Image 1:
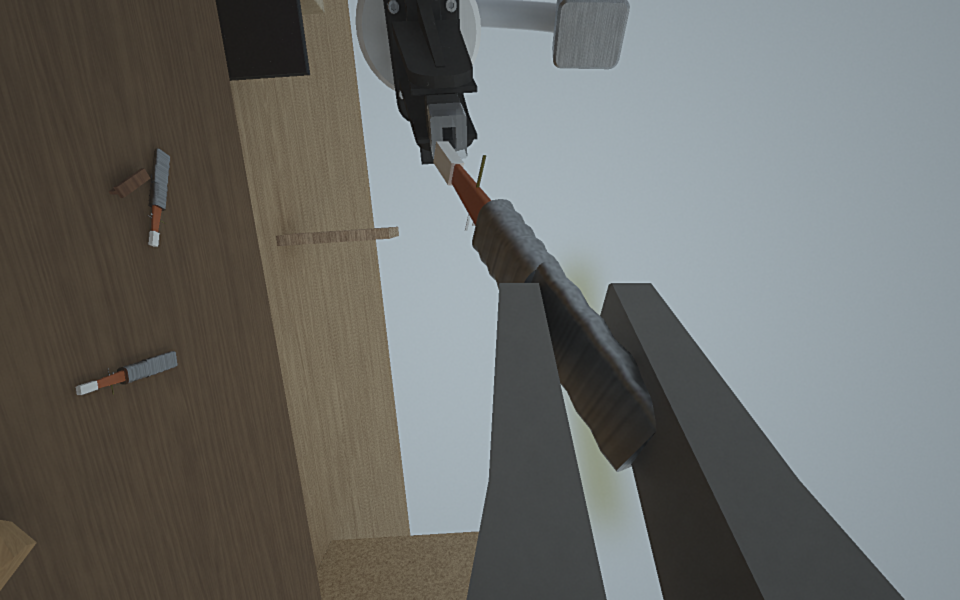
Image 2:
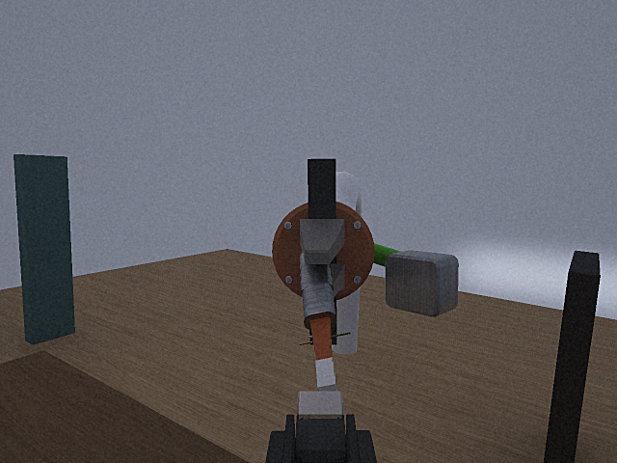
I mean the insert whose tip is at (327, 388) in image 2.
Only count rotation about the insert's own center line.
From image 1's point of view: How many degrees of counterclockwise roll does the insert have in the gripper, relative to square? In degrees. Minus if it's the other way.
-13
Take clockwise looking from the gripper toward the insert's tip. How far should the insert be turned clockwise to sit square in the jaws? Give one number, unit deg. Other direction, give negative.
-13
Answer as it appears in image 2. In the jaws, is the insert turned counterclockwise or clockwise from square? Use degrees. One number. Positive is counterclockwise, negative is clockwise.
+13
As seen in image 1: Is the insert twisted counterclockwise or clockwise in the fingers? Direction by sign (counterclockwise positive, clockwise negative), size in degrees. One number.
-13
